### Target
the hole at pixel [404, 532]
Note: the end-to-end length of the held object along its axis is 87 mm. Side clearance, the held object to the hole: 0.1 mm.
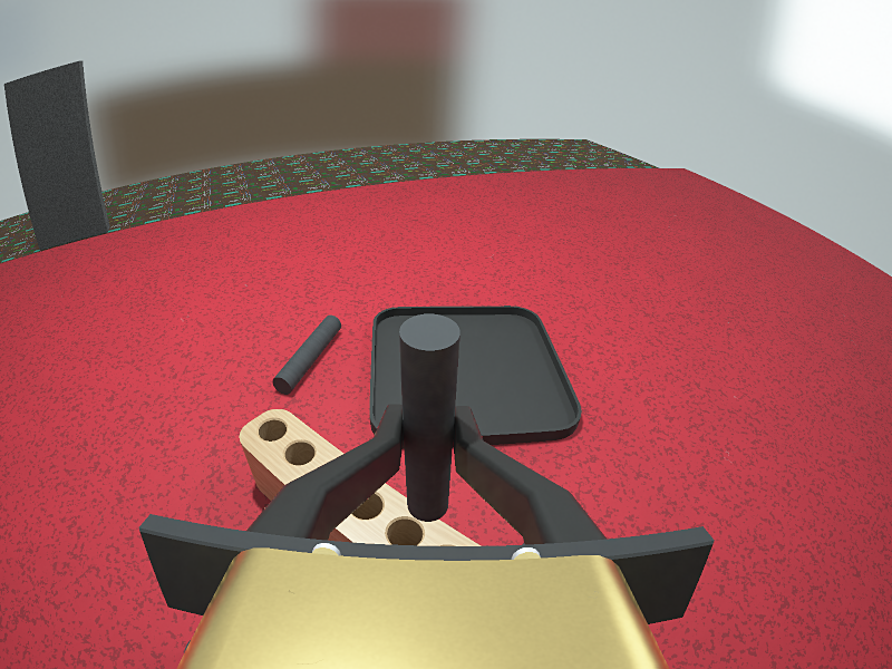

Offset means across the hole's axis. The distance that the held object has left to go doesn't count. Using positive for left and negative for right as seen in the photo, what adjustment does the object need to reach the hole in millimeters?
+9.7 mm
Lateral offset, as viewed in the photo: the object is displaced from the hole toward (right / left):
Right
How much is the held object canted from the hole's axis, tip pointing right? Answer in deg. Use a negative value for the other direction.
1
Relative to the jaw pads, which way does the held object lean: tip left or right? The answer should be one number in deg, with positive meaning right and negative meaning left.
0
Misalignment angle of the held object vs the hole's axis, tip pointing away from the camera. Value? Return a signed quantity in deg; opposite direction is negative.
2
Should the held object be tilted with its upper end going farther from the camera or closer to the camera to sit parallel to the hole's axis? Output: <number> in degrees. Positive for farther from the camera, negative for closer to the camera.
2
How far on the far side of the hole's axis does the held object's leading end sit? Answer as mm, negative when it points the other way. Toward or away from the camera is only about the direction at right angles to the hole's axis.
-6.0
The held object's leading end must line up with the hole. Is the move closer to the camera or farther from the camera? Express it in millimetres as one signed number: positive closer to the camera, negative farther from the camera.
-6.0
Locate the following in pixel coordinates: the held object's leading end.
(427, 504)
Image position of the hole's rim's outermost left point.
(387, 532)
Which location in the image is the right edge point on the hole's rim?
(422, 533)
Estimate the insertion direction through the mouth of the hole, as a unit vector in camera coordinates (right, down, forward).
[-0.06, 0.83, 0.55]
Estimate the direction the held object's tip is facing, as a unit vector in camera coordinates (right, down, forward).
[-0.04, 0.81, 0.58]
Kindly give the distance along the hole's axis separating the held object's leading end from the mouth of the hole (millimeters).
33.6
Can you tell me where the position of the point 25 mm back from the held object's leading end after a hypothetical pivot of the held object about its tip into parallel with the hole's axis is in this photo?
(429, 466)
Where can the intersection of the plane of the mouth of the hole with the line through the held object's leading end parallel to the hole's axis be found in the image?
(426, 544)
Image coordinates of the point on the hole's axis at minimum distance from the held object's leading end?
(403, 492)
